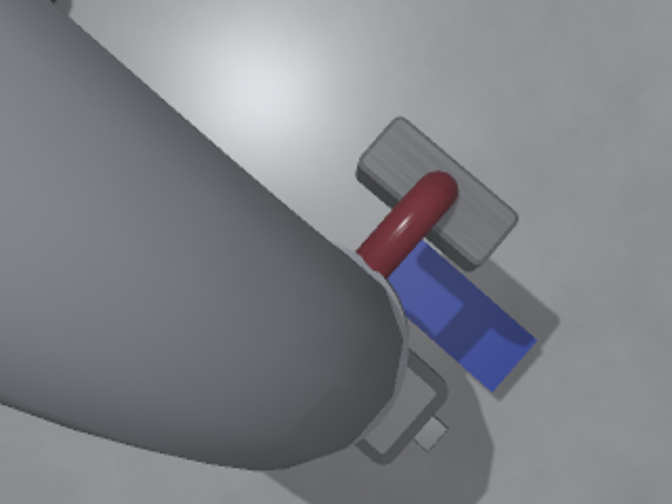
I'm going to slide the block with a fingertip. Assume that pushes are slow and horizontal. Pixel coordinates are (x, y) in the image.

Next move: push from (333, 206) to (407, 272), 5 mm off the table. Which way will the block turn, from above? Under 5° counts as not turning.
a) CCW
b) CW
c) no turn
c
